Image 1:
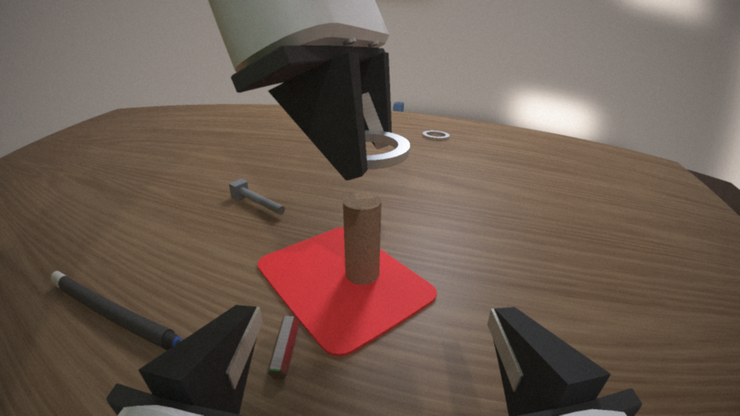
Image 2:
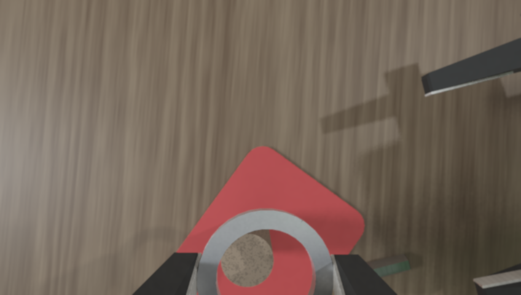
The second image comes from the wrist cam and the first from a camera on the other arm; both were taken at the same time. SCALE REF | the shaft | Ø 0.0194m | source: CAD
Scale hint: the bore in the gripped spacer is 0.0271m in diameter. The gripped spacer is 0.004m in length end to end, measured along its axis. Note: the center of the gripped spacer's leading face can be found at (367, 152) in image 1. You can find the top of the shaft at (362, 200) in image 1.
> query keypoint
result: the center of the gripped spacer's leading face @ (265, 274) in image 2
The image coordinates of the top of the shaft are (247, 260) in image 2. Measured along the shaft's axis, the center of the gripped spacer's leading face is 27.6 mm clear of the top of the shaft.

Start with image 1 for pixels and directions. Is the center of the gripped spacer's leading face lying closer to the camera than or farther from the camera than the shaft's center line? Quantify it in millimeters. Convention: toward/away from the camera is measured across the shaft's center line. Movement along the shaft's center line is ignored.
7 mm closer
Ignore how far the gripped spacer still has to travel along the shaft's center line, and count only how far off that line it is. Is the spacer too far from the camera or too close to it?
Too close to the camera, by 7 mm.
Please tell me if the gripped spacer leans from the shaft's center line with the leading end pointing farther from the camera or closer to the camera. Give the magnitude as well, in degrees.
3 degrees farther
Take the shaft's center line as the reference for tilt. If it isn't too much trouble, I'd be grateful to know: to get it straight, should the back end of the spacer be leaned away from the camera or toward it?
Away
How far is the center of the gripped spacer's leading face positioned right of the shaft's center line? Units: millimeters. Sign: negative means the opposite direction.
3
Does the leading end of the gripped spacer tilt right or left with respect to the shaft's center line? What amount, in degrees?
1 degree right
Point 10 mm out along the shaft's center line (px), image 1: (362, 182)
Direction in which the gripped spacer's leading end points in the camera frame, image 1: [0.01, 0.85, 0.52]
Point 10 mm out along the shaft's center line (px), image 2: (246, 269)
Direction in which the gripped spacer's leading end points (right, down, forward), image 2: [-0.07, 0.04, 1.00]
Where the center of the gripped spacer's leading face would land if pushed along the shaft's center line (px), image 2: (263, 248)
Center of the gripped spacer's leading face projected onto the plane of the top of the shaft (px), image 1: (367, 206)
